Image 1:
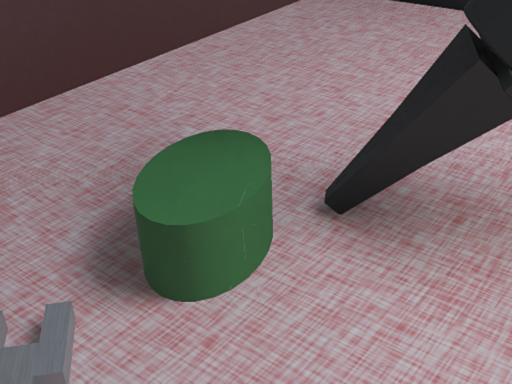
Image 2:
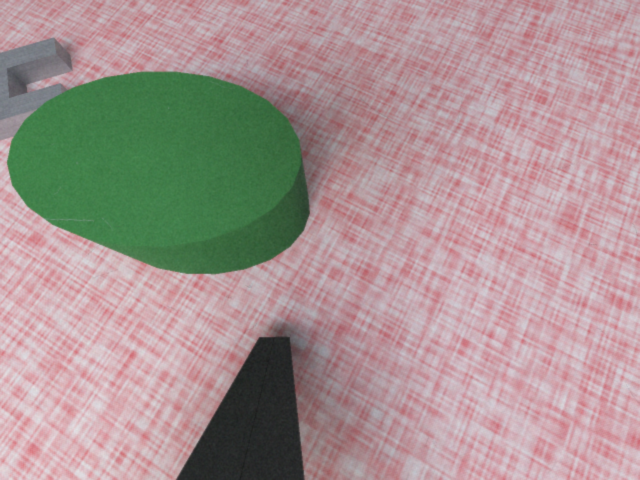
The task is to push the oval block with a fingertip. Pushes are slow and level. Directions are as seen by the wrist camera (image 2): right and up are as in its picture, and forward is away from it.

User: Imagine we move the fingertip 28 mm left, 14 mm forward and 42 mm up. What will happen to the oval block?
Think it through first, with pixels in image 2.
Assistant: The push goes from (276, 347) to (214, 235).
In image 2, it goes mostly up.
The center of mass is at (180, 181). Projected to the push's height, it's at (197, 198).
The push's line passes through the center of mass.
Pushing up, through the center of mass, slides it with almost no turn.
Answer: It slides along with almost no turn.
